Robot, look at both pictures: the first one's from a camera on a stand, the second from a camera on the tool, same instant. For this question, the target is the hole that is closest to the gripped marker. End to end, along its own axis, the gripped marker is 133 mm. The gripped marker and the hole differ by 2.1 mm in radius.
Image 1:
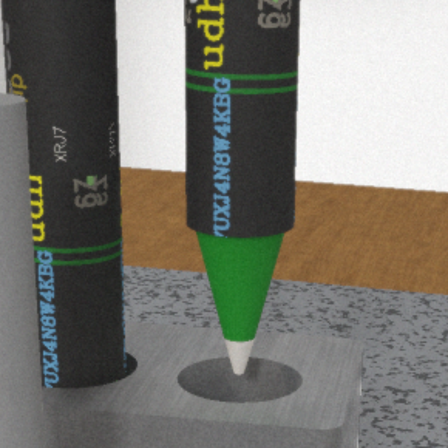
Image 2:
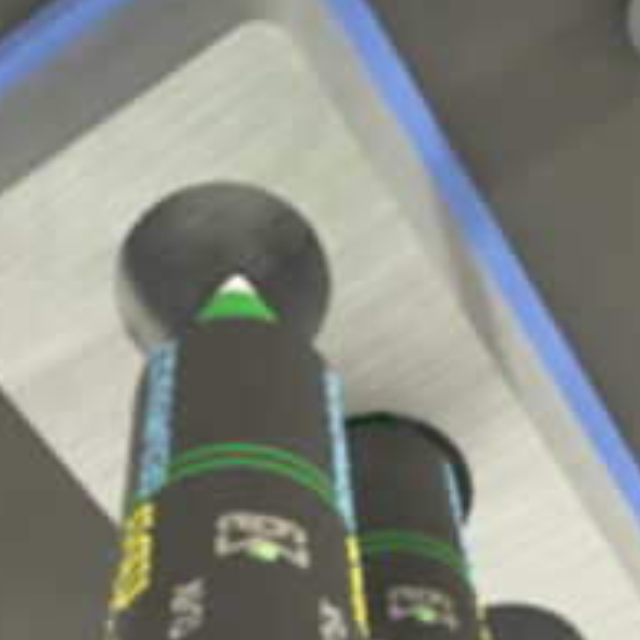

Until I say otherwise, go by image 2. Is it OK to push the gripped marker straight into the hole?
Yes. It's lined up and straight, so slide it straight in.
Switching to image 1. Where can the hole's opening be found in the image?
(240, 378)
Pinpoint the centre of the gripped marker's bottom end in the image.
(239, 372)
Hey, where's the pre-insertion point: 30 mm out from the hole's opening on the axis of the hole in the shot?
(242, 215)
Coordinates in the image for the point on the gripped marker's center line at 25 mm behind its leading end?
(240, 235)
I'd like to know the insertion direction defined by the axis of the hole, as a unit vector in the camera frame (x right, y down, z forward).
[-0.03, 0.92, 0.39]
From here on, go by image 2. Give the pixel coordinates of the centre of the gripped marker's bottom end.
(236, 286)
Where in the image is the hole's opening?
(222, 289)
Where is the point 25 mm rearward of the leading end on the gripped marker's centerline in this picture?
(236, 399)
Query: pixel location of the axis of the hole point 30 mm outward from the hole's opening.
(219, 426)
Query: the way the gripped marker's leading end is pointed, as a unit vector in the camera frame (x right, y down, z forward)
[0.00, -0.63, 0.78]
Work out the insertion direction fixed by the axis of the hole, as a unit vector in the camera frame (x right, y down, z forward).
[0.00, -0.62, 0.78]
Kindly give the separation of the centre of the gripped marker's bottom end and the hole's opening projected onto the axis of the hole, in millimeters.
1.9
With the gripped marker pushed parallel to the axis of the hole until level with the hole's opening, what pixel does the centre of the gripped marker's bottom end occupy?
(236, 279)
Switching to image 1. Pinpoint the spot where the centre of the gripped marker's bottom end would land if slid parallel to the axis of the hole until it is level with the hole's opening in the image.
(238, 382)
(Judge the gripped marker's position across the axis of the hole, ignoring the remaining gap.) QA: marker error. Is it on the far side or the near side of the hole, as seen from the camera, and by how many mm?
Near side, 1.8 mm
